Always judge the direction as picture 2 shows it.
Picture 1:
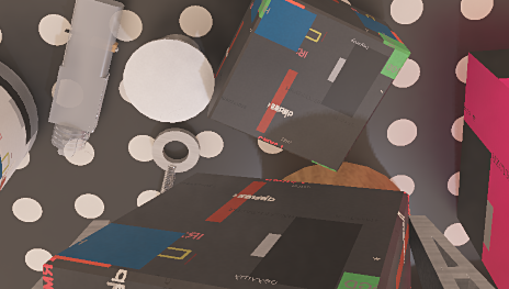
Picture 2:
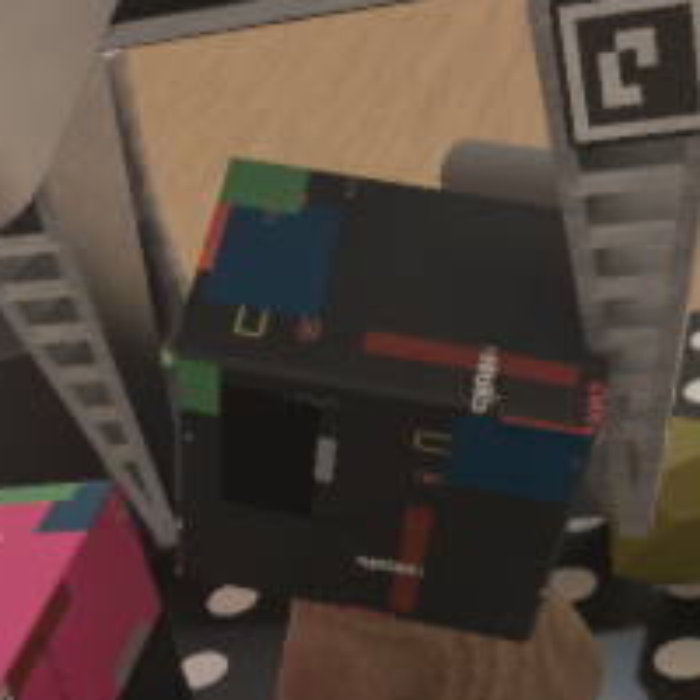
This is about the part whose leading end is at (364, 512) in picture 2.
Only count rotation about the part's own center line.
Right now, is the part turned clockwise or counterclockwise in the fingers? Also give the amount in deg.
Clockwise, 20.7 degrees

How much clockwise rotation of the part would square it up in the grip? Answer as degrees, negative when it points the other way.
-20.7

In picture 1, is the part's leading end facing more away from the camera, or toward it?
Toward

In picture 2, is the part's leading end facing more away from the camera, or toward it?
Toward
